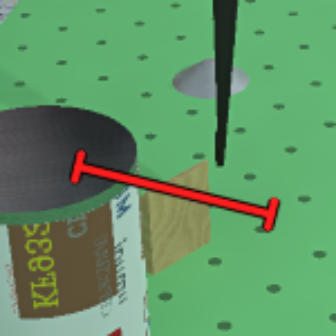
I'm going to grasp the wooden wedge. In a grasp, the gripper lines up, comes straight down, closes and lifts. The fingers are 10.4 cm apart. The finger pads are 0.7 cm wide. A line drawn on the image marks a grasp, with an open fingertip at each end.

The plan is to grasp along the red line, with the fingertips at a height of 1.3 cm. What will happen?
The fingers miss it, and close on air.
